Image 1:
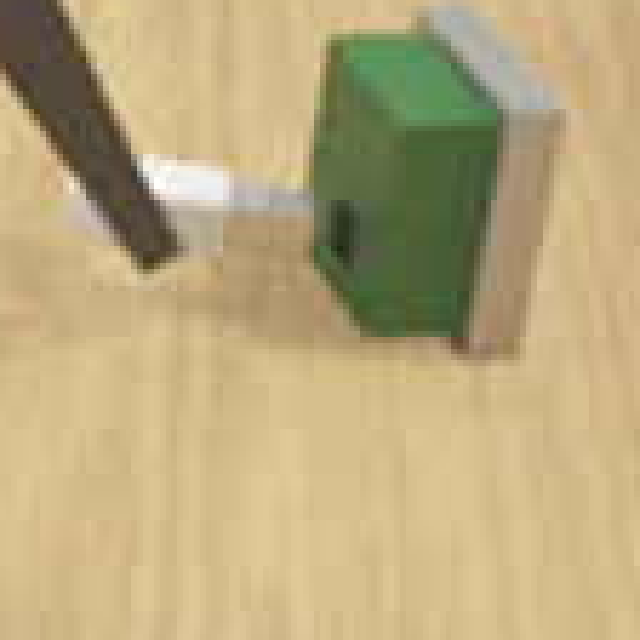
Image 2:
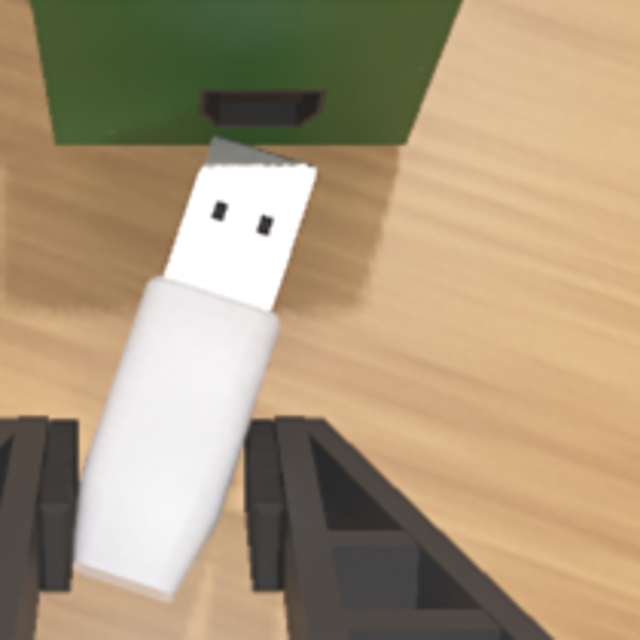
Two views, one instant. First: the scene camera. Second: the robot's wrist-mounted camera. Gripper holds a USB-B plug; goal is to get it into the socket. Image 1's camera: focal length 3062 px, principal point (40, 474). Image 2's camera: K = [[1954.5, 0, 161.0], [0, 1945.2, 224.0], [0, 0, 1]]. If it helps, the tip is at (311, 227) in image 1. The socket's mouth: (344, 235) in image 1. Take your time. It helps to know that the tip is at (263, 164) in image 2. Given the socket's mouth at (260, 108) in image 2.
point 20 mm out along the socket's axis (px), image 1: (207, 241)
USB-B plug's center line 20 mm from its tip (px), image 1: (166, 209)
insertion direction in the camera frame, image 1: [0.96, -0.06, 0.27]
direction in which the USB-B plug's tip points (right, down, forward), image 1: [0.99, 0.12, 0.01]
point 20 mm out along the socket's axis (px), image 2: (264, 359)
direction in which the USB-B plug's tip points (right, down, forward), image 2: [0.32, -0.91, 0.27]
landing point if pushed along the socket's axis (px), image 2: (262, 102)
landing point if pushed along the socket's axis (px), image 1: (346, 226)

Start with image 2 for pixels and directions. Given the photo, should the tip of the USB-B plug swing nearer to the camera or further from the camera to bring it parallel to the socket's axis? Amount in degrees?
nearer, 2 degrees

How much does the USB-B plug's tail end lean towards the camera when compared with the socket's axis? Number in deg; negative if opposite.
2

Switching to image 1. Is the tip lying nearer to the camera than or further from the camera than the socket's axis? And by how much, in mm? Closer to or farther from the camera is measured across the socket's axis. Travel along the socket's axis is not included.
nearer, 1 mm

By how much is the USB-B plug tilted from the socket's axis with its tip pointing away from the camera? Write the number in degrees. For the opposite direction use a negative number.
-16

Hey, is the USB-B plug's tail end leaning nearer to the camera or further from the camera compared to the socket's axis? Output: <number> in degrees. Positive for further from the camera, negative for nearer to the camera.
16
